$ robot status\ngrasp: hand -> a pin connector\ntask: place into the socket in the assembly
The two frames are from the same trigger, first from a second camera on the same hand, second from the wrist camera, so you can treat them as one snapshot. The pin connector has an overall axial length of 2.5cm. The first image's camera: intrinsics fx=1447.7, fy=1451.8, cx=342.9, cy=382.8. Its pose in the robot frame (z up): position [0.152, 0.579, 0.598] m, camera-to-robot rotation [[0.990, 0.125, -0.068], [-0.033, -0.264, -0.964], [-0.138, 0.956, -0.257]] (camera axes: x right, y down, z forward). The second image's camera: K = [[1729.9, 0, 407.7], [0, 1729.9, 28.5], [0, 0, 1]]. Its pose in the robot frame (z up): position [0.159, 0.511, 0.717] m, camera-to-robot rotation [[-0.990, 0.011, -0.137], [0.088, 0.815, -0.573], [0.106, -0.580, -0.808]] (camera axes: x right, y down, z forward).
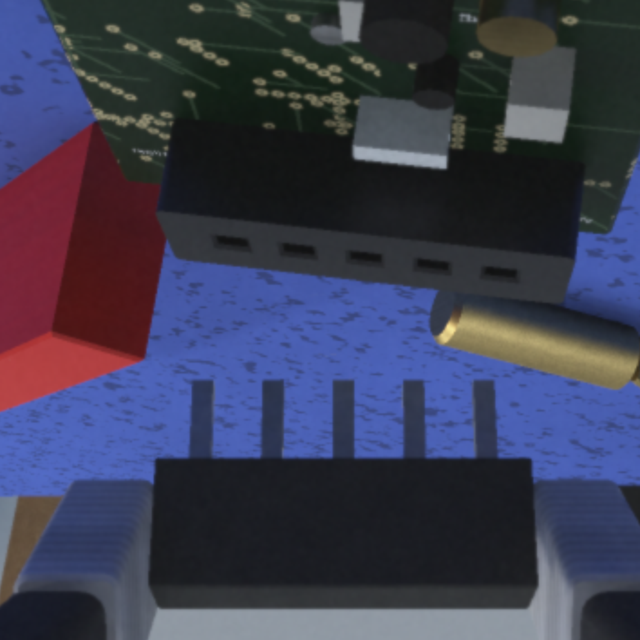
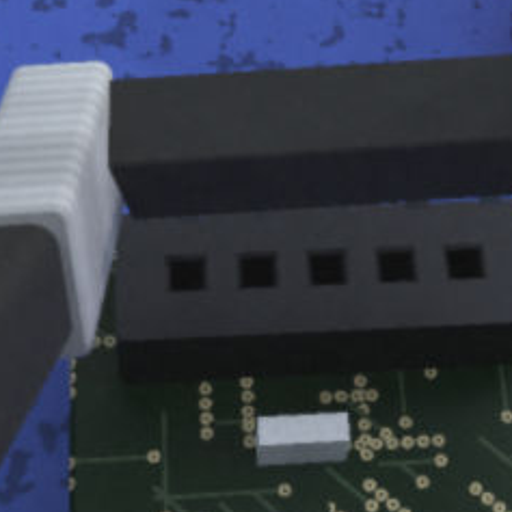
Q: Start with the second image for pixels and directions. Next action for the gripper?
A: Swing the pin connector's back end 6° right and 10° away from the camera, pivoting on its leading end. Twist it 2° counterclockwise, as seen from its back end. Then push it straight in.

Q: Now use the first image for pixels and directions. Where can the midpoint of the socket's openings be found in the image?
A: [364, 259]

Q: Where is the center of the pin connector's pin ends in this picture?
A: [343, 383]

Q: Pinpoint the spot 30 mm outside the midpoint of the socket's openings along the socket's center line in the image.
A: [329, 509]

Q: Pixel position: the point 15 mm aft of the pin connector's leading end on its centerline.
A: [343, 508]

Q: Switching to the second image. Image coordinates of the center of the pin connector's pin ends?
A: [341, 203]

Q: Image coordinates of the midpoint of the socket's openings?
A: [327, 267]

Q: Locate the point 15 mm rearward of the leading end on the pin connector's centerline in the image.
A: [332, 149]

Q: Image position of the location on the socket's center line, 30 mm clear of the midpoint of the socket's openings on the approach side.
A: [347, 127]

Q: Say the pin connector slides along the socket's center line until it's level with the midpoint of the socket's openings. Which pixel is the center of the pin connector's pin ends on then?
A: [331, 270]

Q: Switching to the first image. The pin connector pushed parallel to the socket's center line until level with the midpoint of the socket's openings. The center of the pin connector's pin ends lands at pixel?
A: [361, 257]
